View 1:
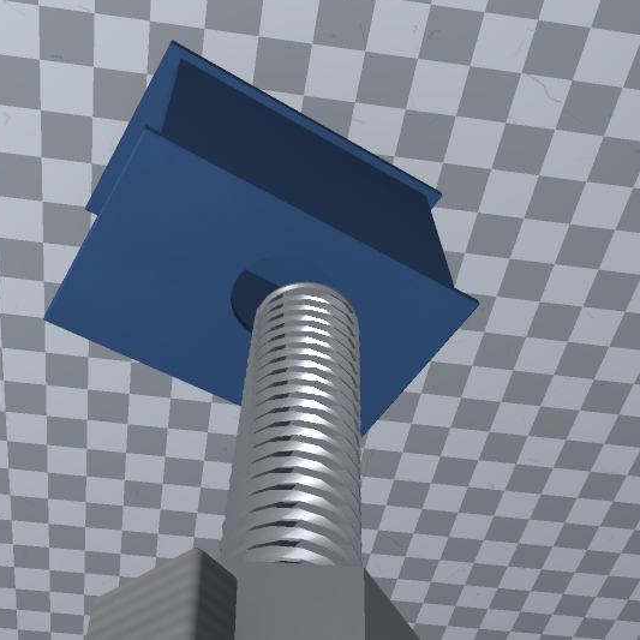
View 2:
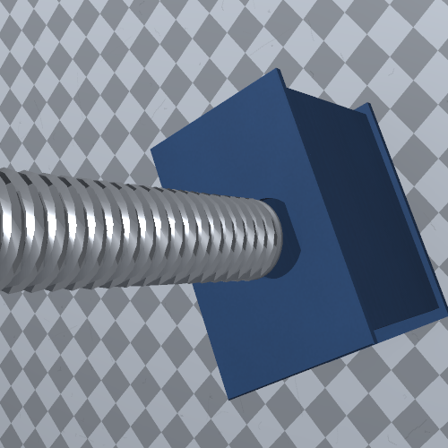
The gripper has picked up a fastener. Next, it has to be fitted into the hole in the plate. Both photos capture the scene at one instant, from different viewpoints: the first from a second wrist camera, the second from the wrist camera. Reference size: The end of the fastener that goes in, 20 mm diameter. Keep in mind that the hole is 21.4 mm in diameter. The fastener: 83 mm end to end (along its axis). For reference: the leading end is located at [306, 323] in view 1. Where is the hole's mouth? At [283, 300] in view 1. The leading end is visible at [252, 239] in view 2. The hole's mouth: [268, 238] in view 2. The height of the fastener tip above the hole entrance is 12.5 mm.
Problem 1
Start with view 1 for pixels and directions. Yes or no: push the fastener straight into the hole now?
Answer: No. Swing the fastener's back end 4 degrees right, pivoting on its leading end. Move the fastener 4 mm left and 3 mm to the far side. Then push it straight in.
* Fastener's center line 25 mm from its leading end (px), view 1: [300, 410]
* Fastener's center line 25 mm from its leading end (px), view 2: [164, 236]
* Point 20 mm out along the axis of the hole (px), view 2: [212, 240]
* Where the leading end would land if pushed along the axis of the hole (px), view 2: [285, 238]
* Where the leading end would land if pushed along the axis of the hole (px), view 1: [304, 286]
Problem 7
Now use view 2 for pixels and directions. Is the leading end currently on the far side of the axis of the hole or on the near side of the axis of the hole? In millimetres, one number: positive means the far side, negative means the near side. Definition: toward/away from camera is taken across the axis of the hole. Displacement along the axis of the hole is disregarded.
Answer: -5
